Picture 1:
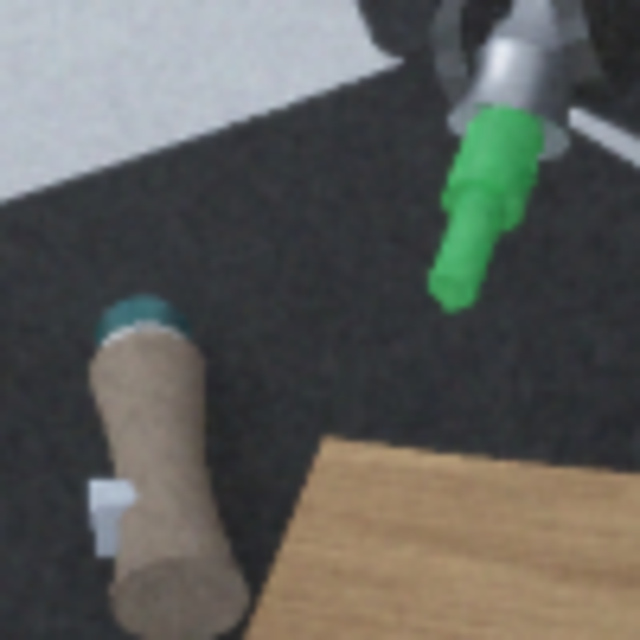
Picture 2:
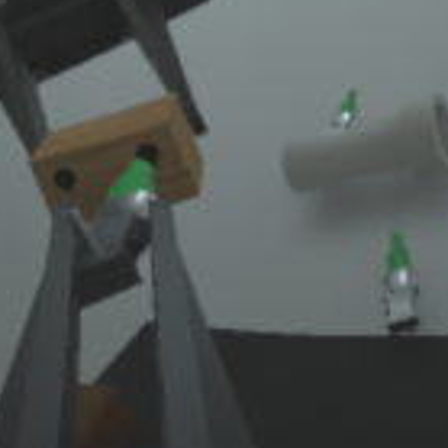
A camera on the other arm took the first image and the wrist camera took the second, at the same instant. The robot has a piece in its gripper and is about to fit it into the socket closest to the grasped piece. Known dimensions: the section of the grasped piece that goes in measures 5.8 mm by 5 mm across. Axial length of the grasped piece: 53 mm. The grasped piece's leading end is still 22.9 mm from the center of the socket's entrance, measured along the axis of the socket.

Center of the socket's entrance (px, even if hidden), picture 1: (416, 487)
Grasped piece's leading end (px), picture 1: (452, 290)
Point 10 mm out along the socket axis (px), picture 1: (442, 407)
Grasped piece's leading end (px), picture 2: (140, 170)
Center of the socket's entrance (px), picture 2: (148, 153)
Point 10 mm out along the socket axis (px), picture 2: (143, 167)
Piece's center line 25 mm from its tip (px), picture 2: (124, 215)
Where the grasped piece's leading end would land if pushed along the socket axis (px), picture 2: (150, 139)
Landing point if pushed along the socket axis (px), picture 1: (391, 465)
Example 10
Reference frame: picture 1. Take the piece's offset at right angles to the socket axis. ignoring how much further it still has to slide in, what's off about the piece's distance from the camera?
it's too close
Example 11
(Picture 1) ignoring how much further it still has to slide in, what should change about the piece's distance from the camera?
make it farther
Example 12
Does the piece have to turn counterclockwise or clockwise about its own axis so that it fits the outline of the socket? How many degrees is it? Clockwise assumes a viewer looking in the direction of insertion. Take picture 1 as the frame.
Can't tell exactly from this view: somewhere between 37° clockwise and 5° clockwise. I'd look again from closer, or from another side.
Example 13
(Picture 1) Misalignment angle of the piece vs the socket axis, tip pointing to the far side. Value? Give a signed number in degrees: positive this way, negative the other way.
0
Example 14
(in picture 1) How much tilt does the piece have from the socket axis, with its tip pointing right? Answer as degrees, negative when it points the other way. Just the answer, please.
-1
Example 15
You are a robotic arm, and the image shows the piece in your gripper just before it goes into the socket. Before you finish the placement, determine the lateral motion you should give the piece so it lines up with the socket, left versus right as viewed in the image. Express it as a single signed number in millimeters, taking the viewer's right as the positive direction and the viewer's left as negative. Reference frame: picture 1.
+2.7 mm
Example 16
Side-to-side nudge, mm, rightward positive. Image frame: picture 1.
2.7 mm
